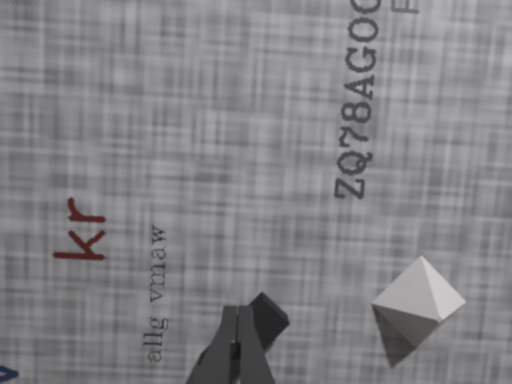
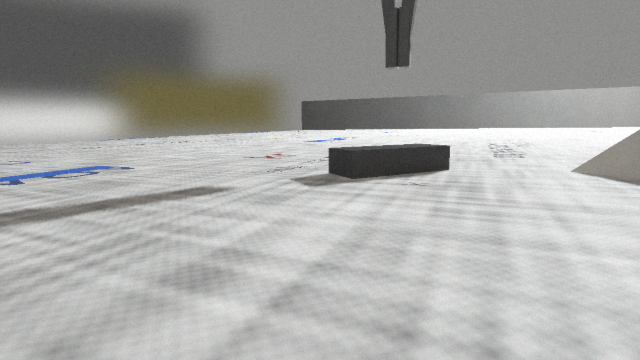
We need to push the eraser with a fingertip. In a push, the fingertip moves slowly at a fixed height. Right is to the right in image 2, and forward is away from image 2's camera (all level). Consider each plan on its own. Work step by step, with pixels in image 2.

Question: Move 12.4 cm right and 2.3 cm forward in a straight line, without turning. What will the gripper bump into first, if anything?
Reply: Path of the gripper's tip: (398, 67) to (600, 70)
Height above the table: 5.0 cm to 5.0 cm
Nothing is in the way.
Answer: Nothing

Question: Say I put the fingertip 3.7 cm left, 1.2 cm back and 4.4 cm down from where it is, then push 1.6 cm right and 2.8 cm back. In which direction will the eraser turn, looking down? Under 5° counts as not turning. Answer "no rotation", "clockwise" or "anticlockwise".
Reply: Center of mass: (389, 159)
Path: (329, 154) to (367, 159)
Looking along the push, its line passes 1.3 cm right of the center of mass.
Pushing on the right turns it counterclockwise.
Answer: anticlockwise
